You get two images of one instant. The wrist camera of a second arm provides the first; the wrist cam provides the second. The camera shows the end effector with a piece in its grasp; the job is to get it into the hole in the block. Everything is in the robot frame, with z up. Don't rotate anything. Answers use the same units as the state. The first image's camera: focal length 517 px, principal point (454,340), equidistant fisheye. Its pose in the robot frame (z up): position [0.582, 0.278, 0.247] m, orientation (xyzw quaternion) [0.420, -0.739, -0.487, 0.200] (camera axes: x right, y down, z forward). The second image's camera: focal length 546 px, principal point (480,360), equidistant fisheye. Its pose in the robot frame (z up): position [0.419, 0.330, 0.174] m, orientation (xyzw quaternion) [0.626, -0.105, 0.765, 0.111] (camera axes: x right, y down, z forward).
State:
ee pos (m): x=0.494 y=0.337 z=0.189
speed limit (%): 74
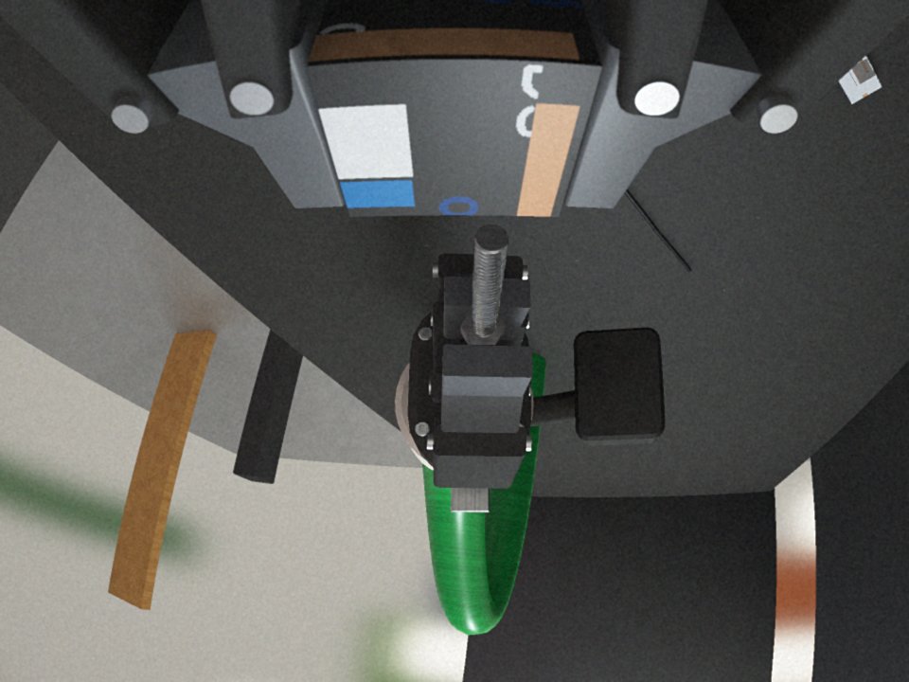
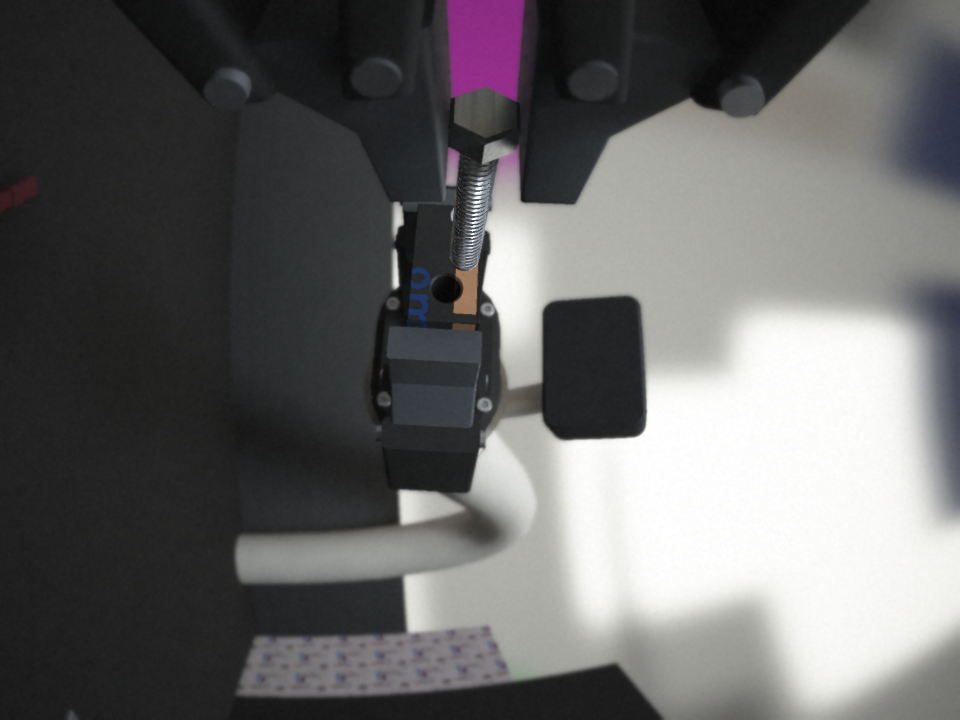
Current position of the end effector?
x=0.494 y=0.337 z=0.189
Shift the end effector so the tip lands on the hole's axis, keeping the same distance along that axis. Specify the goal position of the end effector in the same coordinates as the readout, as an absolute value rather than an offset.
x=0.494 y=0.337 z=0.186
